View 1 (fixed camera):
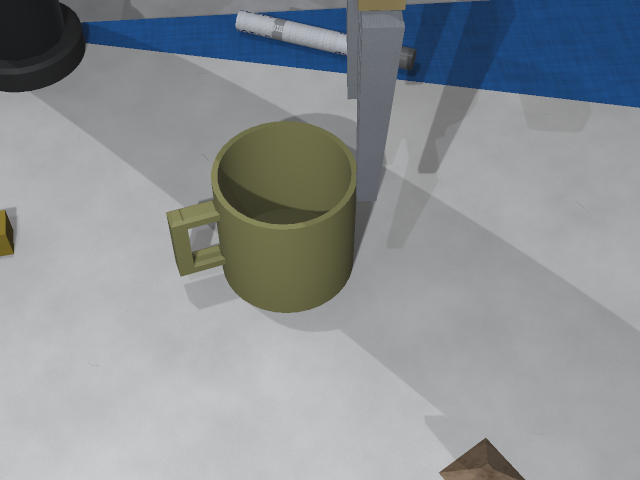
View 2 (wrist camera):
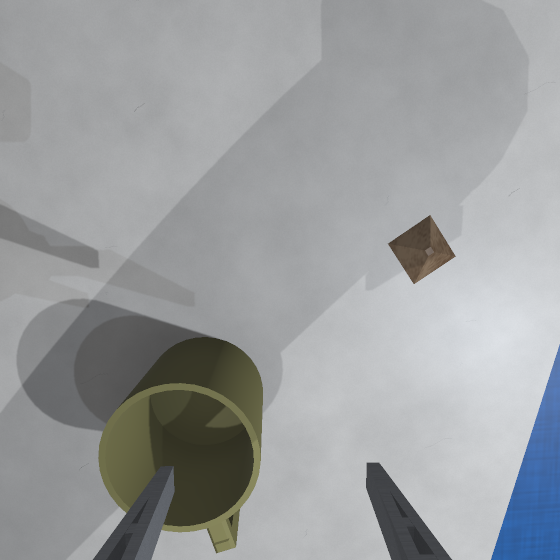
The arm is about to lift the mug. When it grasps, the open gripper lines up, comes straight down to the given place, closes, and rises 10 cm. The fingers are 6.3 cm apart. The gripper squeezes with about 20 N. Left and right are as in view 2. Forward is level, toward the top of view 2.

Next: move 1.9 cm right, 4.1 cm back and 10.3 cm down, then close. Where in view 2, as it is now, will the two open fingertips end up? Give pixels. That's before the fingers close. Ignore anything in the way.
(248, 430) and (352, 428)

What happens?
It's held firmly, and lifts cleanly.

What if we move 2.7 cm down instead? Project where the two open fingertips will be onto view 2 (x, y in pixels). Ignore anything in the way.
(190, 434) and (349, 431)

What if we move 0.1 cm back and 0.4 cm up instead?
(170, 490) and (369, 485)

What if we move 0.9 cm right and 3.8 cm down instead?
(218, 419) and (365, 417)

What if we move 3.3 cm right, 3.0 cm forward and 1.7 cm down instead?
(273, 369) and (446, 367)

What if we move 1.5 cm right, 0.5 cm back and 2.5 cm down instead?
(228, 448) and (387, 445)

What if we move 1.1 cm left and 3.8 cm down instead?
(170, 420) and (318, 418)

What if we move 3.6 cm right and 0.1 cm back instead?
(285, 480) and (474, 477)

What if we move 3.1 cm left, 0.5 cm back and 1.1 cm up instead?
(61, 521) and (274, 516)
